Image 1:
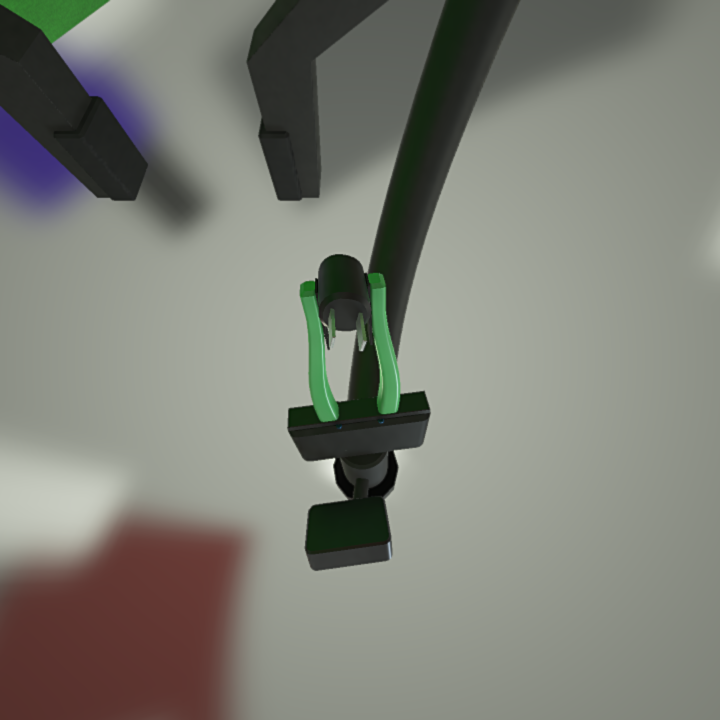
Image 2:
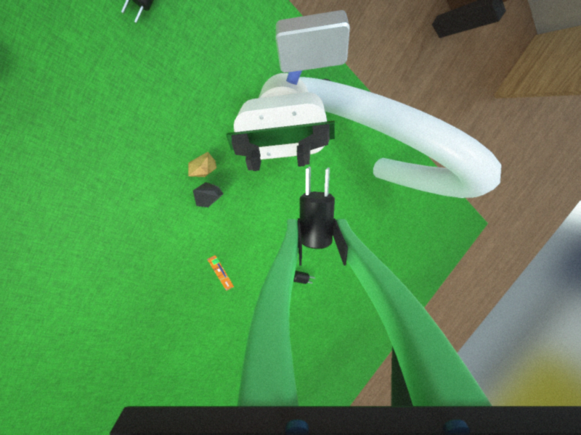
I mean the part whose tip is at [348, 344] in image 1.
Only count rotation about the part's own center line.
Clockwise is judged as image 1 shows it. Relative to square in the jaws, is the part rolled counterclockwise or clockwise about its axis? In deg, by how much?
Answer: Clockwise, 18.1°
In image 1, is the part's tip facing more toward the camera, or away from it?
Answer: Toward
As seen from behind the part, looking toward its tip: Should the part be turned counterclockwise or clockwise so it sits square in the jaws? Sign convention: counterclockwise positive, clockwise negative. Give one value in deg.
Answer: -18.1
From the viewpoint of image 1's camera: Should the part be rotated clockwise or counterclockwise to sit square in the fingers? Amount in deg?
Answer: Counterclockwise, 18.1°
